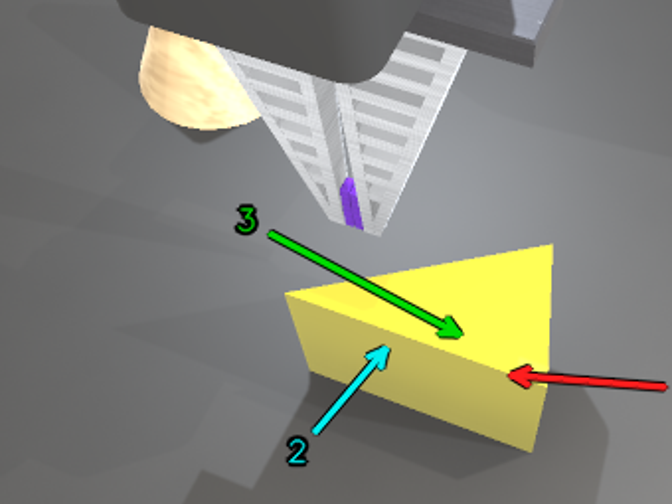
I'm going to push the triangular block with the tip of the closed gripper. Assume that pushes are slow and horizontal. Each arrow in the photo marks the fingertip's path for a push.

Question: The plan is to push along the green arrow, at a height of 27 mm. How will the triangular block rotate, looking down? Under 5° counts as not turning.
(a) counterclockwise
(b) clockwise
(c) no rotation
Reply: a
